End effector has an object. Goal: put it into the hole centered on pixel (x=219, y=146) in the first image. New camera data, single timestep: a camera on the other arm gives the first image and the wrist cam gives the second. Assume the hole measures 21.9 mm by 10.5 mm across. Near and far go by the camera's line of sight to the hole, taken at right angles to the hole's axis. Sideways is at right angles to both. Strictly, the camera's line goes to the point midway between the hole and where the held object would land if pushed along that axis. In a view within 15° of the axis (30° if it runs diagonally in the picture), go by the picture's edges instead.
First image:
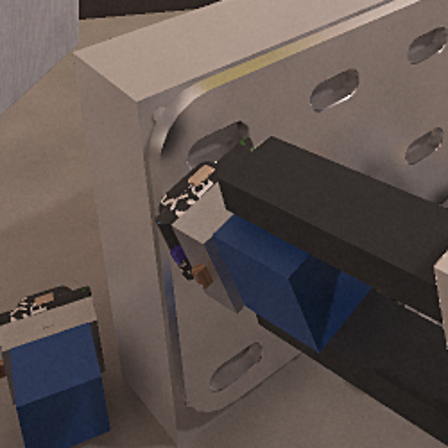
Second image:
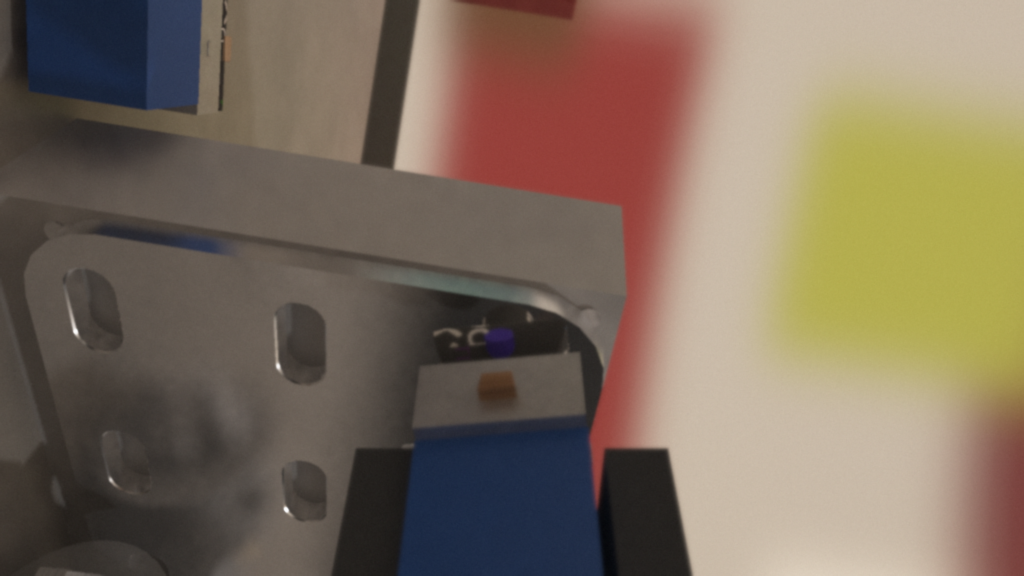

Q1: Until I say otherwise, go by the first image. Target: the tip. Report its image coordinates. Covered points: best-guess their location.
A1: [187, 190]
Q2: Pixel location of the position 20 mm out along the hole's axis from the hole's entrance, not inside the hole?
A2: [259, 175]
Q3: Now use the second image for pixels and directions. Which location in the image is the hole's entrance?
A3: [507, 379]
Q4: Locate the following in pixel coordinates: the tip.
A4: [511, 343]
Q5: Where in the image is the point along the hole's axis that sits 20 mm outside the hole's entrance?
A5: [497, 446]
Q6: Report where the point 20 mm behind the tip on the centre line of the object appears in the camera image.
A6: [511, 426]
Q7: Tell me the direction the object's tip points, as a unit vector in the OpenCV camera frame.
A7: [0.00, -0.64, 0.77]
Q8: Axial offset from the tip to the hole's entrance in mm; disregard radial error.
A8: 10.9 mm
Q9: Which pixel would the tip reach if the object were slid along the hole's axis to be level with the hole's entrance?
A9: [516, 310]
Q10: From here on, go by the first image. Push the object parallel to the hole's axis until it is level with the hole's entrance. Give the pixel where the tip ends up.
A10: [166, 173]
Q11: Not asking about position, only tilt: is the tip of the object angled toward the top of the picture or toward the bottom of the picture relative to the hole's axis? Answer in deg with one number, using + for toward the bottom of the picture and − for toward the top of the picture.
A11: 8
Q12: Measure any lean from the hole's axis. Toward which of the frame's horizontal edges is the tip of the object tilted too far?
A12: Toward the bottom edge
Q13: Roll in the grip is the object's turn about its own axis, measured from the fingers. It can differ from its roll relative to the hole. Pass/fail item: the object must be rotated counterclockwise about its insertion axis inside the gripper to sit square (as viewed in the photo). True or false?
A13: False
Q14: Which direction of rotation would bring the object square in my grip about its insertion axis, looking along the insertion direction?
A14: Clockwise
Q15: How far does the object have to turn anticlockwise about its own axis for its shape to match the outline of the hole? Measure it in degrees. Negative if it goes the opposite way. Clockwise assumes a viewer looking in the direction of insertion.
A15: -14
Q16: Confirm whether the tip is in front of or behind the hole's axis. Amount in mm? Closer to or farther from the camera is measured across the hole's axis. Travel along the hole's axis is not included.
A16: 10.1 mm in front
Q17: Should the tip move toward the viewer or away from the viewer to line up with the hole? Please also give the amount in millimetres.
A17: 10.1 mm away
